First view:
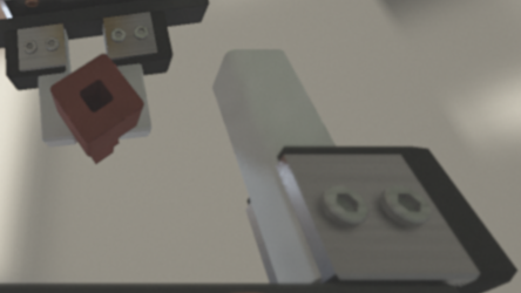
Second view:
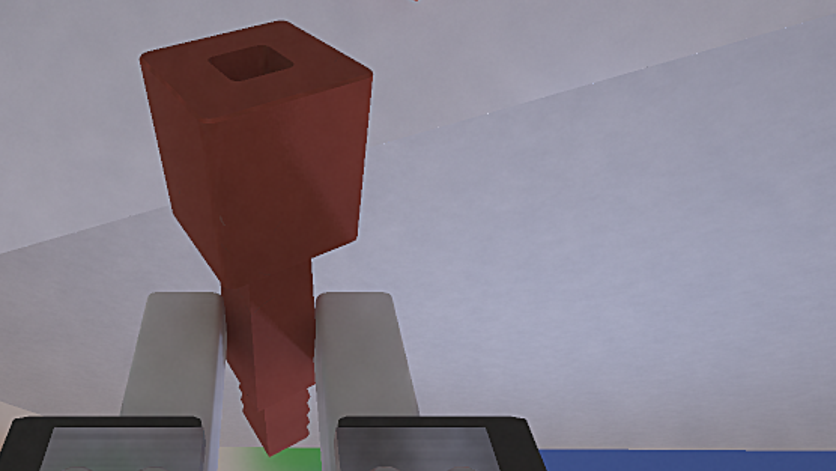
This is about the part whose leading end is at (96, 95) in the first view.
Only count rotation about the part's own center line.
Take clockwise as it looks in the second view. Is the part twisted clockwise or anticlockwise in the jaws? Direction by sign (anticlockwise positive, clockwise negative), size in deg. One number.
+28
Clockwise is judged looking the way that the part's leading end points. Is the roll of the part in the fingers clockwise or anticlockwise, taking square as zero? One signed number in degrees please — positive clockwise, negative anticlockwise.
+28
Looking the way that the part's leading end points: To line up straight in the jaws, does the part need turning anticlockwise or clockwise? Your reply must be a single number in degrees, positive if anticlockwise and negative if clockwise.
+28
